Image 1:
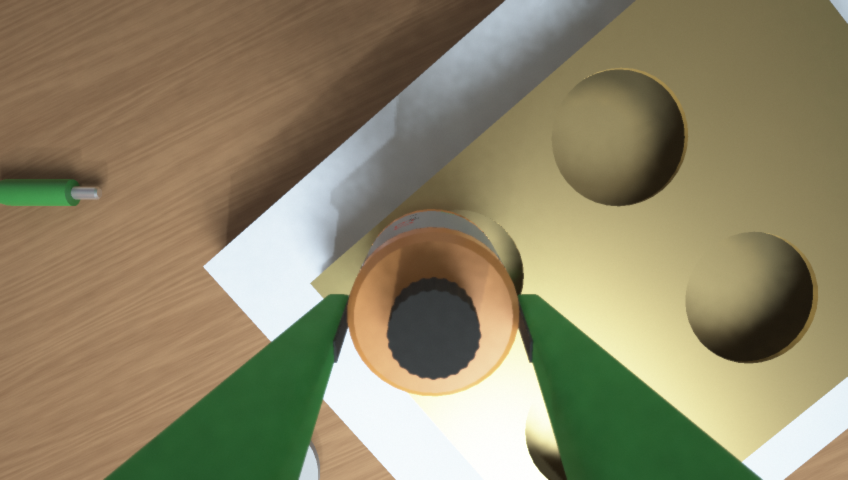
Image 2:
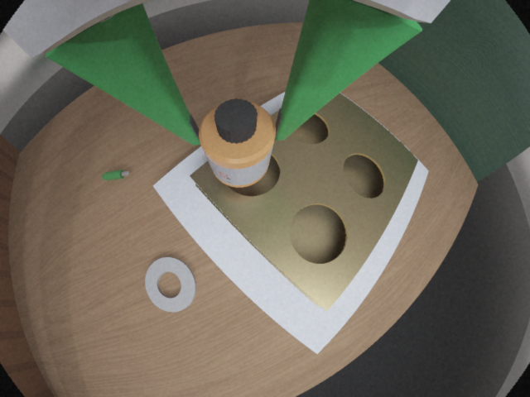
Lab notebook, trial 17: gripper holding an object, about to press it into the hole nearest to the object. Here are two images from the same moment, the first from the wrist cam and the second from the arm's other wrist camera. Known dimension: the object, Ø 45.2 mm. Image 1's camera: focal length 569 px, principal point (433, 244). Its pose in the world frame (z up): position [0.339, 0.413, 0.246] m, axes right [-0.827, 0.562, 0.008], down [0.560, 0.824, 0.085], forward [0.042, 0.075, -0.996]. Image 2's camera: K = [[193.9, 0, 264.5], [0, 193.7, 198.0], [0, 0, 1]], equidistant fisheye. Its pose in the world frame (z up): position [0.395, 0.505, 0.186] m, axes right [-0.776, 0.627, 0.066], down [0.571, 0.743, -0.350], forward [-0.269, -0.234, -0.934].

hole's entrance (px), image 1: (456, 276)
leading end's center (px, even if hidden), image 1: (432, 274)
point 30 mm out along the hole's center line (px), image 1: (461, 290)
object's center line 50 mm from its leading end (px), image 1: (433, 324)
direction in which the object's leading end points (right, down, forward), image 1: [-0.01, -0.20, 0.98]
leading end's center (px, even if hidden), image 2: (240, 160)
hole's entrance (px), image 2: (251, 169)
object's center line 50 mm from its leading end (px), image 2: (236, 123)
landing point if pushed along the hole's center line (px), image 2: (240, 167)
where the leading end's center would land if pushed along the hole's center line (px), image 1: (432, 270)

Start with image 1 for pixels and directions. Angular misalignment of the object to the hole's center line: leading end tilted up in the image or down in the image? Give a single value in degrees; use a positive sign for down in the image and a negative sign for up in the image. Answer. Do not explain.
-7

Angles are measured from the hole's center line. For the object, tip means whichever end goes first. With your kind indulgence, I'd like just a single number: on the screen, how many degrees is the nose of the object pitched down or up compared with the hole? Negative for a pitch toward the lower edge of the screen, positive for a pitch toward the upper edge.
+7°

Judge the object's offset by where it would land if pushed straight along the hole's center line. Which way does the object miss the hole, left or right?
left

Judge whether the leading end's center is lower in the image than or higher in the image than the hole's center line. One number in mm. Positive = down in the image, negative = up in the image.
-2

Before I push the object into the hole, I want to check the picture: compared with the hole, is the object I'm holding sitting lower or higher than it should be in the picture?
higher

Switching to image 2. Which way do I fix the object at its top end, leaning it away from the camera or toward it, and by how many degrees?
Away from the camera, 7°

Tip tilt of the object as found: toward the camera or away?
As found, the tip is tilted 7° away from the camera.
